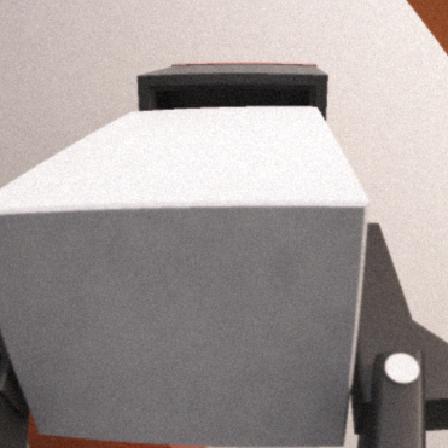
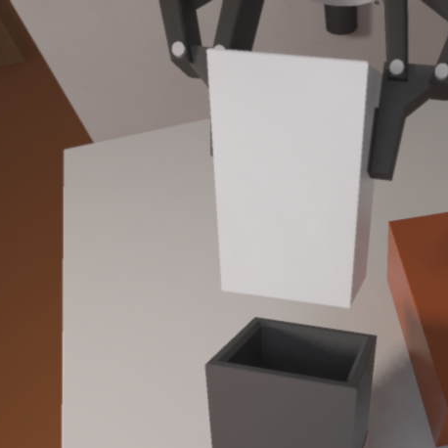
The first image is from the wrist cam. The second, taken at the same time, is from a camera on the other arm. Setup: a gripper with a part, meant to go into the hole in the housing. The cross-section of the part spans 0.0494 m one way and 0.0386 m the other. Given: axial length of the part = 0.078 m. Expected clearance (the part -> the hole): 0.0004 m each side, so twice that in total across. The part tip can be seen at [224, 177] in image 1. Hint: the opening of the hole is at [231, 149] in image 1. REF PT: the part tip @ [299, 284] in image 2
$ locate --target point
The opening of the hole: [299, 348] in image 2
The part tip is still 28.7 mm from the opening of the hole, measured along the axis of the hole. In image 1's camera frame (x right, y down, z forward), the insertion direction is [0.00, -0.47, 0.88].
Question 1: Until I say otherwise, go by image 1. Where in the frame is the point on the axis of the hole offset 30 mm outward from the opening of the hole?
[220, 173]
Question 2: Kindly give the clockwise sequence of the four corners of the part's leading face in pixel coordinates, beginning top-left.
[133, 113], [314, 108], [311, 239], [146, 240]
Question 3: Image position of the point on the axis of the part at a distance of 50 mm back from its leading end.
[195, 254]
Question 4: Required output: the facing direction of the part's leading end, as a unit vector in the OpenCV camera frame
[0.00, -0.47, 0.88]
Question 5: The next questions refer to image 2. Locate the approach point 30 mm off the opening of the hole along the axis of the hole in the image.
[300, 282]
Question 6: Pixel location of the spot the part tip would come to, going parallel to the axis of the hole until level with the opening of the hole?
[298, 346]
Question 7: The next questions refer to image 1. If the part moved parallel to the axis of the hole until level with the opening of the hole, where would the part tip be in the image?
[233, 153]
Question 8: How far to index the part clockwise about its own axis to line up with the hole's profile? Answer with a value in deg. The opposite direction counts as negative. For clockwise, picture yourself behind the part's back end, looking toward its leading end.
1
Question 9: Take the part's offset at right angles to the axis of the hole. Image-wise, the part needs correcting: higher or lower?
Higher
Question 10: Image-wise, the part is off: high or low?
Low
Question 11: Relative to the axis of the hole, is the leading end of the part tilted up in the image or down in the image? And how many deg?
0°
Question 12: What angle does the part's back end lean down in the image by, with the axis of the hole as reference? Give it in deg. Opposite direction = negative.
0
